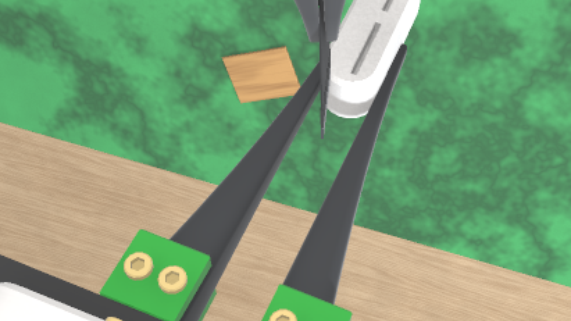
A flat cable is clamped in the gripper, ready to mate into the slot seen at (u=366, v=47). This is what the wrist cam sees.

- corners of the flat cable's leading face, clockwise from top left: [327, 78], [330, 78], [323, 138], [320, 138]

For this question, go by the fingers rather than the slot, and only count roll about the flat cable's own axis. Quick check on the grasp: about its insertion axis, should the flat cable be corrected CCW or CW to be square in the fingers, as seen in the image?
CCW

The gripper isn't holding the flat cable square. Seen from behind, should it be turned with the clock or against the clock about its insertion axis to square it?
It should be turned against the clock.
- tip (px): [325, 107]
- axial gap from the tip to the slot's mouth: 17 mm

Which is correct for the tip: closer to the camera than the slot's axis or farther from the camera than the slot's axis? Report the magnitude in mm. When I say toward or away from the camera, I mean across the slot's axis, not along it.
closer, 30 mm

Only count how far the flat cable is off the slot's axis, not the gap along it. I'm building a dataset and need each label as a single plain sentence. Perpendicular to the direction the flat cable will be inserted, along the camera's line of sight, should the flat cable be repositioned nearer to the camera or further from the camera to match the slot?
It should be repositioned further from the camera.

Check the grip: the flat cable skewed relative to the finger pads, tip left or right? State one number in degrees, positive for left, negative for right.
+2
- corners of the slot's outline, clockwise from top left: [375, 21], [381, 23], [356, 74], [350, 72]
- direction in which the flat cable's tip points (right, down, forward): [-0.07, 0.57, 0.82]
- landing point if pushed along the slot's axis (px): [324, 144]

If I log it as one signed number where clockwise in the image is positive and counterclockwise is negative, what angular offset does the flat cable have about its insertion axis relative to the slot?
-18°

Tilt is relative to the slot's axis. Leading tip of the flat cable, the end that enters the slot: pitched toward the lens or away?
Toward the lens
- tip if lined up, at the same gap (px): [370, 5]

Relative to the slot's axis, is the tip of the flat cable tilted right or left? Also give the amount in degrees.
right, 2 degrees
